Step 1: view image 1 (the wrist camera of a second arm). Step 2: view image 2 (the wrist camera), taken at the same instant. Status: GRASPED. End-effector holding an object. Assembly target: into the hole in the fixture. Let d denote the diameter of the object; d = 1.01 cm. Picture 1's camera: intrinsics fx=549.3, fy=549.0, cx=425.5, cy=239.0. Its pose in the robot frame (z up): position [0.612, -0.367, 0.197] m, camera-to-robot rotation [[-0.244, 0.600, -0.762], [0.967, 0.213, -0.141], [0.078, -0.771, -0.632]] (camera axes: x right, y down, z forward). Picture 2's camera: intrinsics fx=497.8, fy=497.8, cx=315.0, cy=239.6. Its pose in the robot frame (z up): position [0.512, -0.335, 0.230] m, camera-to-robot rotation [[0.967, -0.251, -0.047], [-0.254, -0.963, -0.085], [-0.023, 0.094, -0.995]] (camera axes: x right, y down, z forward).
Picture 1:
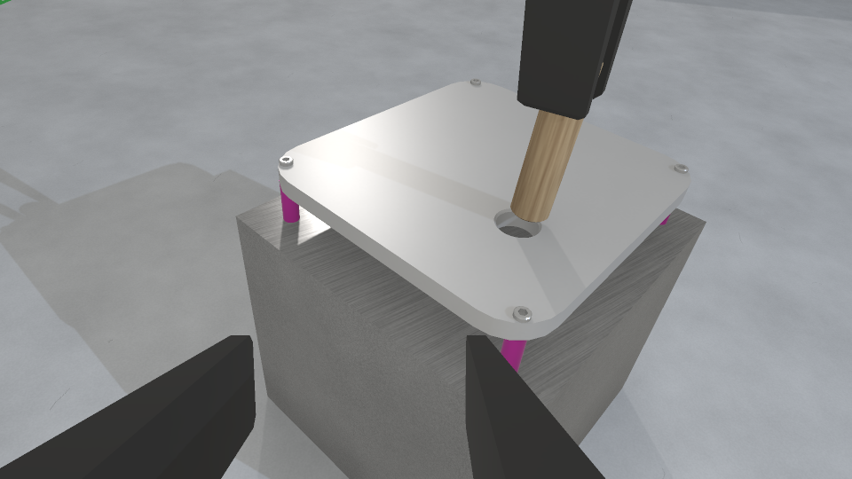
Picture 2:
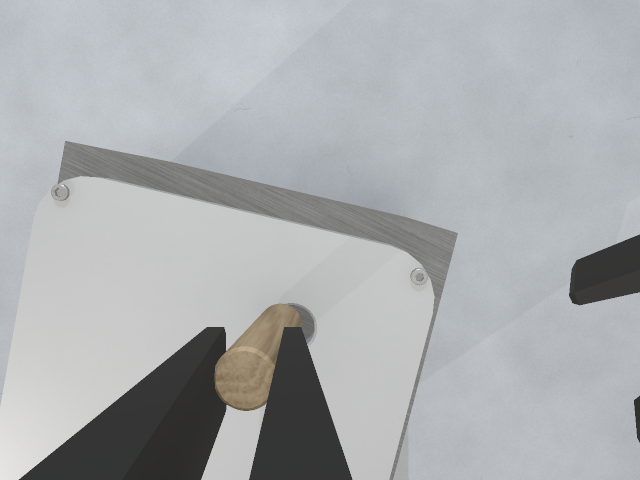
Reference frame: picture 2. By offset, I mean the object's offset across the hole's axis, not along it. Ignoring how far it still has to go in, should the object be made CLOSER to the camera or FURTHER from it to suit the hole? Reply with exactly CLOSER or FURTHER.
FURTHER

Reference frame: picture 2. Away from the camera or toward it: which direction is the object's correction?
Away from the camera.

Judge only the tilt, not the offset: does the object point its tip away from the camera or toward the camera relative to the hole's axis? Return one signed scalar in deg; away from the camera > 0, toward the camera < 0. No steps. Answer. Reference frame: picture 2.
2

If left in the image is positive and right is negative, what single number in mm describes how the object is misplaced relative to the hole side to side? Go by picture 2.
+3 mm

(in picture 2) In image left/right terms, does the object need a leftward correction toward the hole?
No

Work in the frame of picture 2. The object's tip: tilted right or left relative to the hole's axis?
Right

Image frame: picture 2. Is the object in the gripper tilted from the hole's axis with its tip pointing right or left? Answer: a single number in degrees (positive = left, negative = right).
-3

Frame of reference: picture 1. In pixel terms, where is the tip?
[529, 211]

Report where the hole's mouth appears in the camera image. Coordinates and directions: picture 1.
[517, 222]

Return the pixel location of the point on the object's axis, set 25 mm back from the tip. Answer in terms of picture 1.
[557, 124]

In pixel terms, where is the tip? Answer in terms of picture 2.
[281, 324]

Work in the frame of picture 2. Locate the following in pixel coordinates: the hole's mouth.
[291, 328]

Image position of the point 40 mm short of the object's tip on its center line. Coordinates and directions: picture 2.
[246, 377]

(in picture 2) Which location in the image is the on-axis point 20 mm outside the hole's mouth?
[284, 354]

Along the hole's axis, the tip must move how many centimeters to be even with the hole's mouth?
0.3 cm

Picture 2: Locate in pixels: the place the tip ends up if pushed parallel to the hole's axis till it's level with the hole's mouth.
[282, 321]

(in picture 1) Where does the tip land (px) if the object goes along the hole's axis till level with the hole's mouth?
[527, 220]
